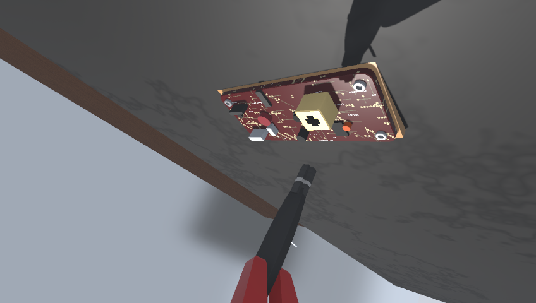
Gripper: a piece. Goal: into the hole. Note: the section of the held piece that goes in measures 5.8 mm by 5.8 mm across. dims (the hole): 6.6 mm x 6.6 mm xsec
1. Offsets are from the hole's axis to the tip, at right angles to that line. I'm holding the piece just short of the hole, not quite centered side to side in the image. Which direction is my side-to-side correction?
Leftward.

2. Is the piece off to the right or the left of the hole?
It's off to the right.
